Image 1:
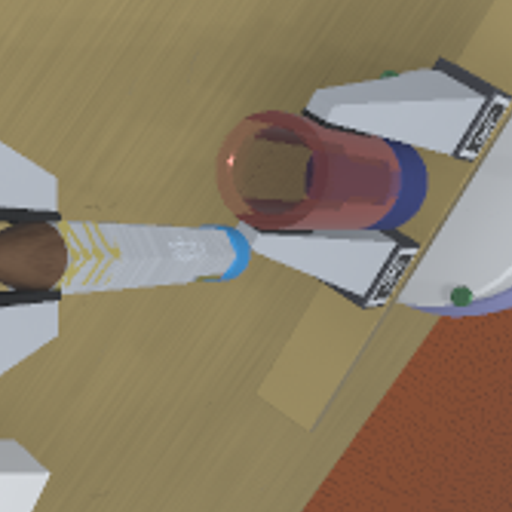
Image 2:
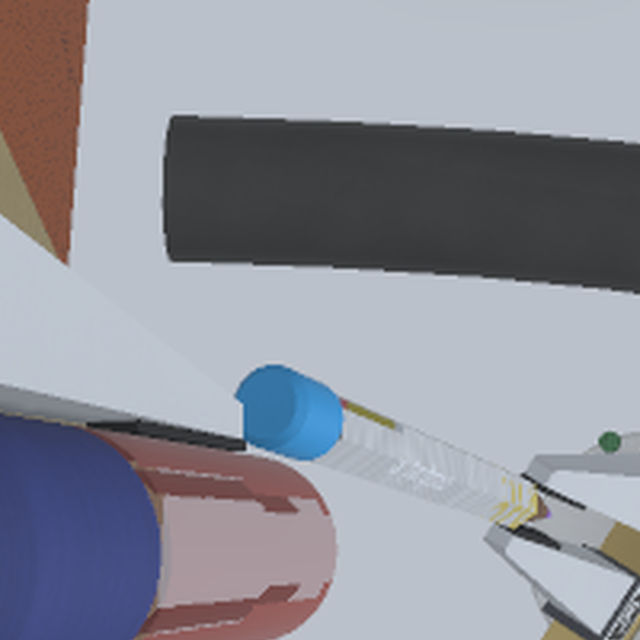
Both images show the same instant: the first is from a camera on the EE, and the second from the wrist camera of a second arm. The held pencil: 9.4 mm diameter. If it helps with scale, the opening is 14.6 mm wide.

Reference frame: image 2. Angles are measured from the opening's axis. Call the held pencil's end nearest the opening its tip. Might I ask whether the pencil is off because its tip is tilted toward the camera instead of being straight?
No
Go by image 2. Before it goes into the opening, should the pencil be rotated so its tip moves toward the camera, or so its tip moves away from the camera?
It should be rotated so its tip moves toward the camera.
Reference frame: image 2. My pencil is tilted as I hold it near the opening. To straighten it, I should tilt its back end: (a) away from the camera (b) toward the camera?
a
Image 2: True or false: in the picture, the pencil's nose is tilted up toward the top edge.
True
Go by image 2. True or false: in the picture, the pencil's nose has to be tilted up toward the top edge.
False
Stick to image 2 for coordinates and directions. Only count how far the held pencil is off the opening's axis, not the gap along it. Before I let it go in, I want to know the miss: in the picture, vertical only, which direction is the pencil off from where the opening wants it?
Up
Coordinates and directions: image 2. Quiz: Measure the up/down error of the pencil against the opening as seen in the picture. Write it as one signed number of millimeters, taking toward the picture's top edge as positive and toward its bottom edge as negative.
+15.7 mm
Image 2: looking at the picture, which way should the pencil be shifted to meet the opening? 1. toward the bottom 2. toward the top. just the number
1
